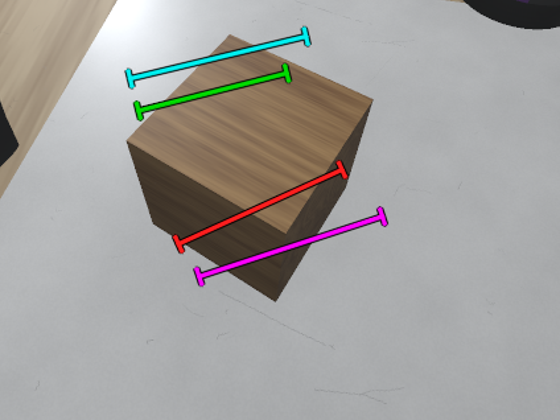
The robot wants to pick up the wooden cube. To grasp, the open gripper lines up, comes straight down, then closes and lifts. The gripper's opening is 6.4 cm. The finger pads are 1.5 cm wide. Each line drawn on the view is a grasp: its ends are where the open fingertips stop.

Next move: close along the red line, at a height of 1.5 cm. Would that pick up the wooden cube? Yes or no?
No
